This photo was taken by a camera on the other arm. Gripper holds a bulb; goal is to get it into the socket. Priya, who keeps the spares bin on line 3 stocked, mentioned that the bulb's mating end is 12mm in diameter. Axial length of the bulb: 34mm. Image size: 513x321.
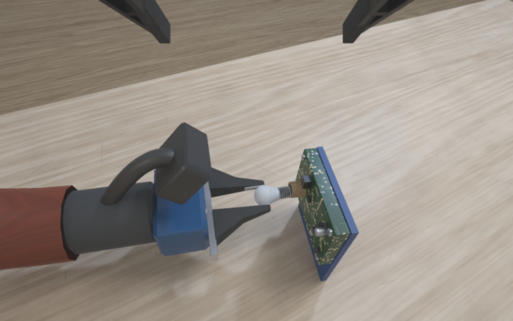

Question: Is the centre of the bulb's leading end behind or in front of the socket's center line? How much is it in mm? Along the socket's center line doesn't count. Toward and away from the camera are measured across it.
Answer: Unclear from this view: somewhere between 9.0 mm in front and 6.0 mm behind. I'd look again from closer, or from another side.

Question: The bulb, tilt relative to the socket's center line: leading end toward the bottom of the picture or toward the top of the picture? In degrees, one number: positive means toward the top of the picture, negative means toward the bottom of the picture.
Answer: 3

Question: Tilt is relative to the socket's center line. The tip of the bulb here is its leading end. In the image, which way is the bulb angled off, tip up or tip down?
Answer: Tip up
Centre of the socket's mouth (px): [290, 189]
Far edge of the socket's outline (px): [288, 190]
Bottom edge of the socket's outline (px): [291, 196]
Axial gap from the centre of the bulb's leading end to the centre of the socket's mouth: 0.5 mm
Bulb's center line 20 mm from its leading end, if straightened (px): [268, 194]
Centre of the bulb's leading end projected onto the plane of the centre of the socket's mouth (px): [289, 191]
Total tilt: 3°
